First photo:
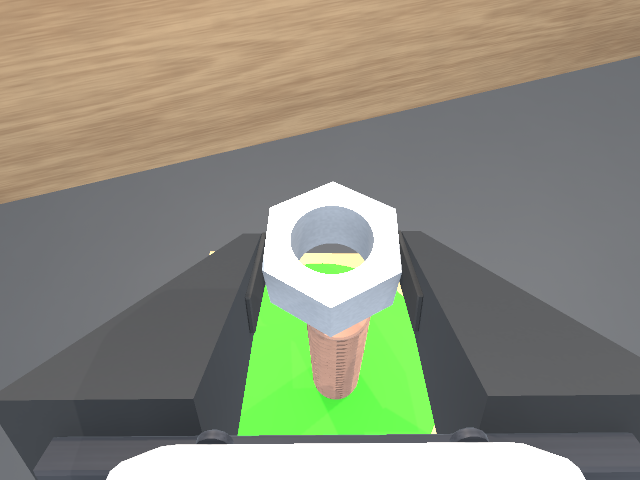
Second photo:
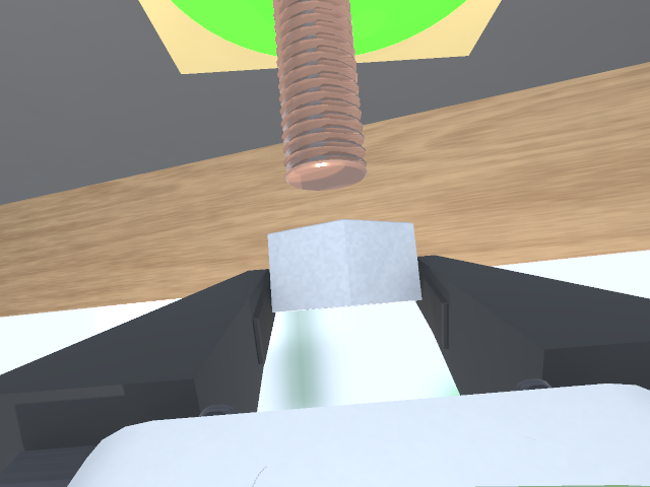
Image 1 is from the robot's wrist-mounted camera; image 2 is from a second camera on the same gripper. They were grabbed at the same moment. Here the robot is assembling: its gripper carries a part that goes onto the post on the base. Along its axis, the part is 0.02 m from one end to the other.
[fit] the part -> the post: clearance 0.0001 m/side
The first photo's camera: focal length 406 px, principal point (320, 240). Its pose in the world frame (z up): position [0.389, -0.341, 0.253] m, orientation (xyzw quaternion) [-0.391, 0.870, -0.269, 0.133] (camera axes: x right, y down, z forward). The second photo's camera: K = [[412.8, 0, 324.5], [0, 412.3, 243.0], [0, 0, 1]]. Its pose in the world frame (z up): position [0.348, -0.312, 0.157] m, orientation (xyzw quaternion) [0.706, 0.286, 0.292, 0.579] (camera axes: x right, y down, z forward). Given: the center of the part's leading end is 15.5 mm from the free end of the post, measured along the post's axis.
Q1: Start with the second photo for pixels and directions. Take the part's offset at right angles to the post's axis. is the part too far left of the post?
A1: no

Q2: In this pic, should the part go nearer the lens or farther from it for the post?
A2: Nearer

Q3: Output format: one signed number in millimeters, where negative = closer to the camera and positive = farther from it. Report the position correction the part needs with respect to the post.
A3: -5.3

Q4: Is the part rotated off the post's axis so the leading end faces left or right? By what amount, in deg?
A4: 0°
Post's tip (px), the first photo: (337, 308)
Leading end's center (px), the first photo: (331, 273)
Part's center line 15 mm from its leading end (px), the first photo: (331, 248)
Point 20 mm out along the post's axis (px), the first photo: (338, 280)
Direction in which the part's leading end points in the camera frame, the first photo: [0.02, 0.57, 0.82]
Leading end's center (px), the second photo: (338, 235)
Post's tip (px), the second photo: (326, 179)
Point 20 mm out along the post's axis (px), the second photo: (332, 248)
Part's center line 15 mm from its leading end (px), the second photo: (343, 287)
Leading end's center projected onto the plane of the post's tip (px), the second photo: (334, 184)
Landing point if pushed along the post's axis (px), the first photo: (331, 295)

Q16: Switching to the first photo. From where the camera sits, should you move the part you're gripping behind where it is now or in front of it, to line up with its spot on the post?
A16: In front
